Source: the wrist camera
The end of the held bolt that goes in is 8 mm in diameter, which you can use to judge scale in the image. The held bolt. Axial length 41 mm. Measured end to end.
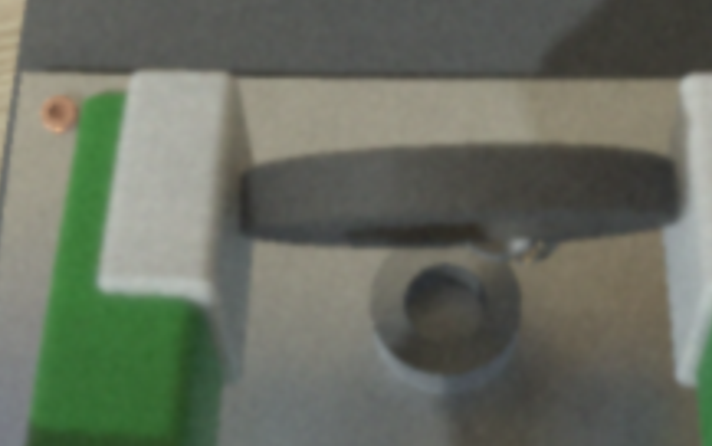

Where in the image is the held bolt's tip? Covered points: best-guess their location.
(526, 224)

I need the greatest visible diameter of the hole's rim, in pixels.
84

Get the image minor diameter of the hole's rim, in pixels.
79

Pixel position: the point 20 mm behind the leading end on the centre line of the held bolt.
(469, 206)

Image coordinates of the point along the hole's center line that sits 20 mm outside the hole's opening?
(443, 244)

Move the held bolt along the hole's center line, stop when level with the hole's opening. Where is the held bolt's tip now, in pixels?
(521, 258)

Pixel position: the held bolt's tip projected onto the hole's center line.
(444, 271)

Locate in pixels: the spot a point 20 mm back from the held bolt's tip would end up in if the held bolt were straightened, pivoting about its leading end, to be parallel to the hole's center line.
(536, 149)

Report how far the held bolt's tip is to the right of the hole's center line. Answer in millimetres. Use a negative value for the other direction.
+7.5

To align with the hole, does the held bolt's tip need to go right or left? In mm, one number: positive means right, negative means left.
-7.5

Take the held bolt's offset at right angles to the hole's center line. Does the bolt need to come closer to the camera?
Yes.

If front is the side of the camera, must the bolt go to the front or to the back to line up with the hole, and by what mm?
To the front, 5.2 mm.

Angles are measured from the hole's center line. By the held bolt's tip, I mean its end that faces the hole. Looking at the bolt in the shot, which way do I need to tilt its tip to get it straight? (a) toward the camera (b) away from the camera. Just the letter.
a
